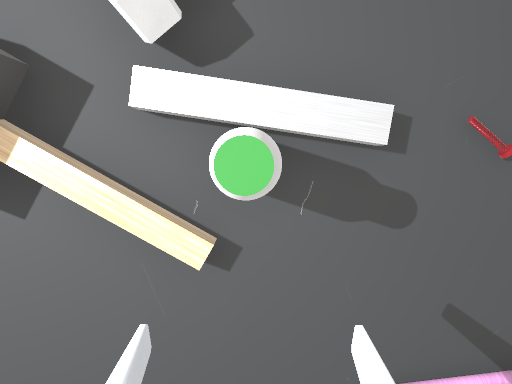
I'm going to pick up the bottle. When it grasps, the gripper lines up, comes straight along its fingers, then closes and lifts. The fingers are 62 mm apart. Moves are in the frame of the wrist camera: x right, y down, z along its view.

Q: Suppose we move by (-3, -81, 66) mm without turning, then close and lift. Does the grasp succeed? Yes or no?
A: No

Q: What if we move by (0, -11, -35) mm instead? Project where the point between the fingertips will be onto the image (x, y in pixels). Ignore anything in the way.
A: (249, 351)

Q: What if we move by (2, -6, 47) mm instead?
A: (256, 279)

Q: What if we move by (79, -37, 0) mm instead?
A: (511, 214)

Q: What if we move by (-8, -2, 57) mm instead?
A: (235, 283)

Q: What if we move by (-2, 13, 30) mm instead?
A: (246, 339)

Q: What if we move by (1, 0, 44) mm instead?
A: (254, 295)
